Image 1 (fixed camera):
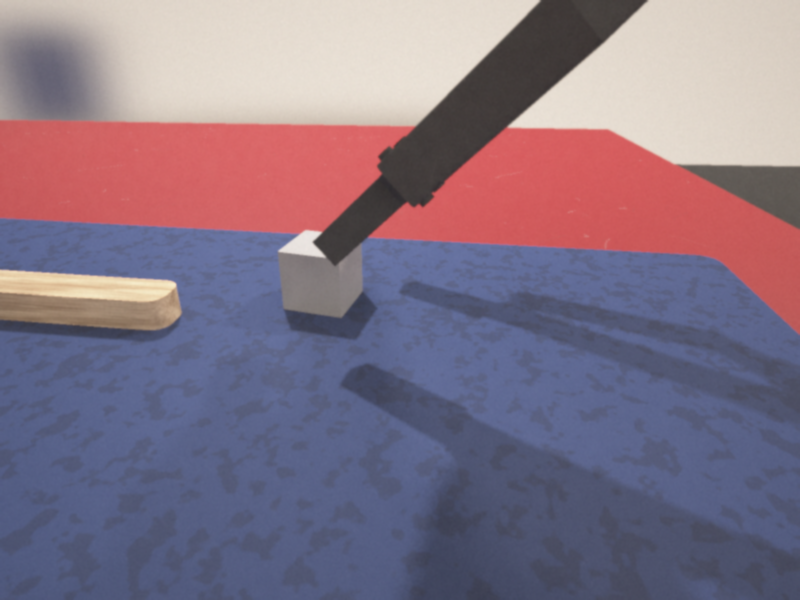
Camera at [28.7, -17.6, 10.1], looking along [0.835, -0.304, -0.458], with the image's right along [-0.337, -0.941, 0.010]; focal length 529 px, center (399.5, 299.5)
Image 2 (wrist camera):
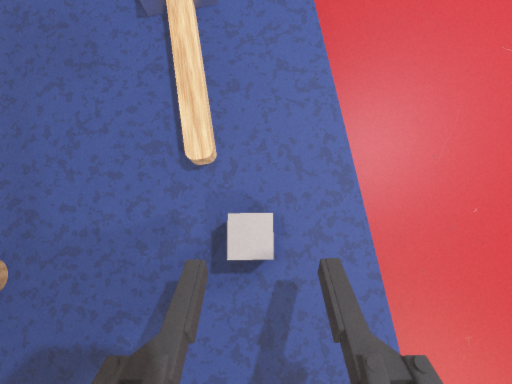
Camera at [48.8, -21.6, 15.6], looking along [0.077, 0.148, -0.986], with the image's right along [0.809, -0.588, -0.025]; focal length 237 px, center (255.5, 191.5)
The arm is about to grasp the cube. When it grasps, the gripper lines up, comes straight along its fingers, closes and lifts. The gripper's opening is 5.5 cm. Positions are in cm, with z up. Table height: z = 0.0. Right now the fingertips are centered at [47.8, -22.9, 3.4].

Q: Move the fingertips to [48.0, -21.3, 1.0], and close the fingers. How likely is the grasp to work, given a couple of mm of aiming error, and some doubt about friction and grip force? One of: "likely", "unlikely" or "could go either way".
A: likely

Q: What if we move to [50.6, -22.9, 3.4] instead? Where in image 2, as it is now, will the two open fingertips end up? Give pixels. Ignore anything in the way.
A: [252, 233] and [362, 231]

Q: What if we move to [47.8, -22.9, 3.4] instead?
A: [205, 267] and [317, 266]

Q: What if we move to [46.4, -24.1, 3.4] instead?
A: [196, 304] and [310, 303]

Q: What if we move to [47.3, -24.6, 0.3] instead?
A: [226, 288] and [316, 287]

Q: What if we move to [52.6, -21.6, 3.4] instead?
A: [267, 188] and [374, 187]
